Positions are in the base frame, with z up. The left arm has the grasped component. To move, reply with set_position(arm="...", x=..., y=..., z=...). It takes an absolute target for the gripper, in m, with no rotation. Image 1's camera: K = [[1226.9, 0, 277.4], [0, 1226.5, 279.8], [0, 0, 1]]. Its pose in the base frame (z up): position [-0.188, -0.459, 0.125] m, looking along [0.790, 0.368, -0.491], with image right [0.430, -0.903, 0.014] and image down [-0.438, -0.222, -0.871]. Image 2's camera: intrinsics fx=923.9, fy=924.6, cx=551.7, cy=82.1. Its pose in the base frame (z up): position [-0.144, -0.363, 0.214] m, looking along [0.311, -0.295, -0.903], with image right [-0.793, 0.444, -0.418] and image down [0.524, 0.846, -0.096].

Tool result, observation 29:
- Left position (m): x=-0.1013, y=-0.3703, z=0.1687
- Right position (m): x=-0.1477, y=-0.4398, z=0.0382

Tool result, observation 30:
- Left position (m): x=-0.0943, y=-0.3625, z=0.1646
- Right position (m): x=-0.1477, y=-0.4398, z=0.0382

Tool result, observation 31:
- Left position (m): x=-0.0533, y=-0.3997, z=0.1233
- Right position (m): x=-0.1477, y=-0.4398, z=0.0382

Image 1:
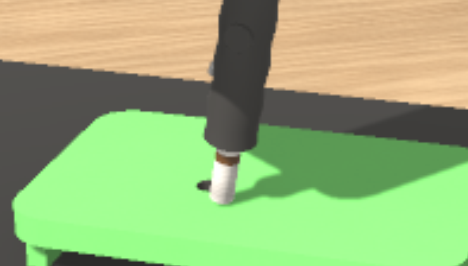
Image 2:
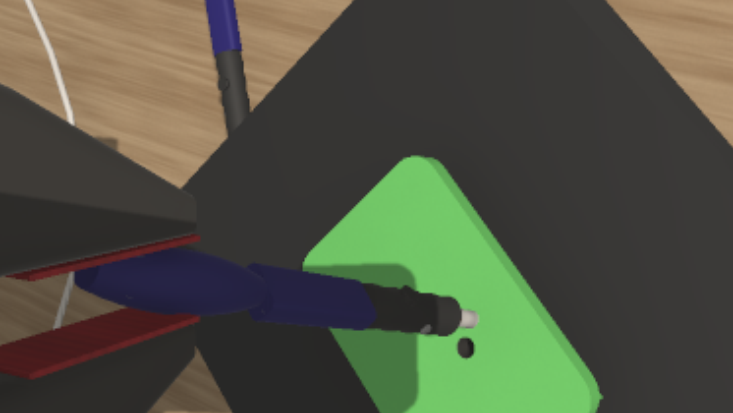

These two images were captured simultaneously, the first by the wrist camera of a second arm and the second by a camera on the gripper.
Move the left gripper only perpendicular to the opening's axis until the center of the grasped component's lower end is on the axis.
set_position(arm="left", x=-0.0489, y=-0.3955, z=0.1233)
